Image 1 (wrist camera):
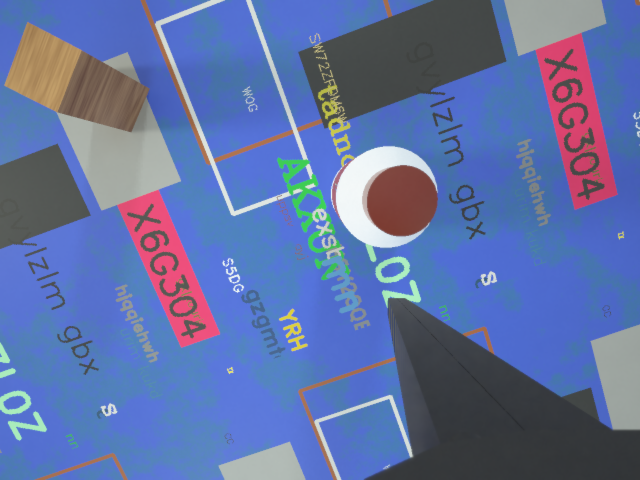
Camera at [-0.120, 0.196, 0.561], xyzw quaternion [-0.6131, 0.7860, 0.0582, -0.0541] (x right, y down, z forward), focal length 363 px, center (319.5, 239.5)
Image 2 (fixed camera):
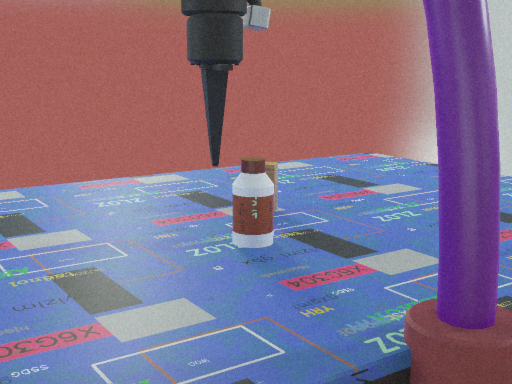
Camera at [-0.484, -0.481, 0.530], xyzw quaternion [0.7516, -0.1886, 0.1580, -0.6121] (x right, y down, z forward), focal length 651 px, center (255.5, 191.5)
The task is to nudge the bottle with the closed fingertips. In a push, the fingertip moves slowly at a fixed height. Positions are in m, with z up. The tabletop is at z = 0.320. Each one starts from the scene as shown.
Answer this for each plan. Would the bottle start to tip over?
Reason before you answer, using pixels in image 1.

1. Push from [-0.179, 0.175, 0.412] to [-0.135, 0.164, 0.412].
Center of mass: [377, 195]
Path: [395, 304] to [399, 197]
The push is 0.092 m up, and the edge of the base is 0.024 m past the center of mass.
Tipping takes table friction over about 0.3, and most tables have more.
Answer: Yes

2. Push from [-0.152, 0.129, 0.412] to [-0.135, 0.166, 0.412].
Center of mass: [377, 195]
Path: [491, 216] to [395, 199]
The push is 0.092 m up, and the edge of the base is 0.024 m past the center of mass.
Tipping takes table friction over about 0.3, and most tables have more.
Answer: Yes
